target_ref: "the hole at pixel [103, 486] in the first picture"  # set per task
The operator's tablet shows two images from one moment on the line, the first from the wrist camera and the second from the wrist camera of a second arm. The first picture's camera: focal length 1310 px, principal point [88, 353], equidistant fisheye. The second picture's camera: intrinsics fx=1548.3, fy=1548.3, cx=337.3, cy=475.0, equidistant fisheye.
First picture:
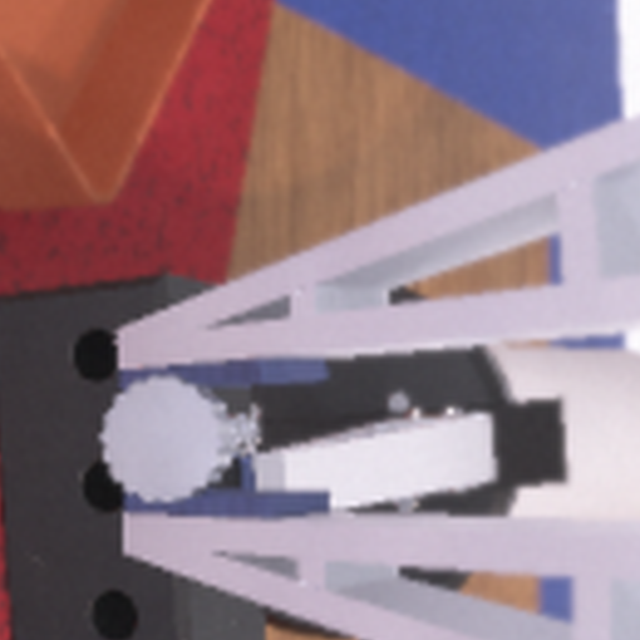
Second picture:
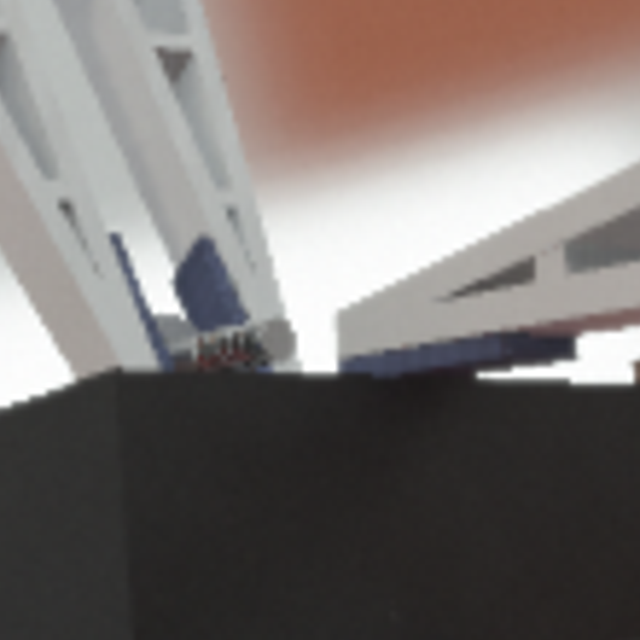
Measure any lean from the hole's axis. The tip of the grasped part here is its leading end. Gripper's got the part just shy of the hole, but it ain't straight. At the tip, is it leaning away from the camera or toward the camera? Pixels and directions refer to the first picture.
Away

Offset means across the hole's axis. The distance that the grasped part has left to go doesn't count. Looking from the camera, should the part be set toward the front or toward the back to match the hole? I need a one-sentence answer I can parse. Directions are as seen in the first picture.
It should be set toward the back.

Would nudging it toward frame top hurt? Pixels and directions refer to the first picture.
Yes

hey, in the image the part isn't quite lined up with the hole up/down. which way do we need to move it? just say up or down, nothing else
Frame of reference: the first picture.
down

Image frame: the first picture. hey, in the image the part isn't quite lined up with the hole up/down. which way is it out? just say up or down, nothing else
up
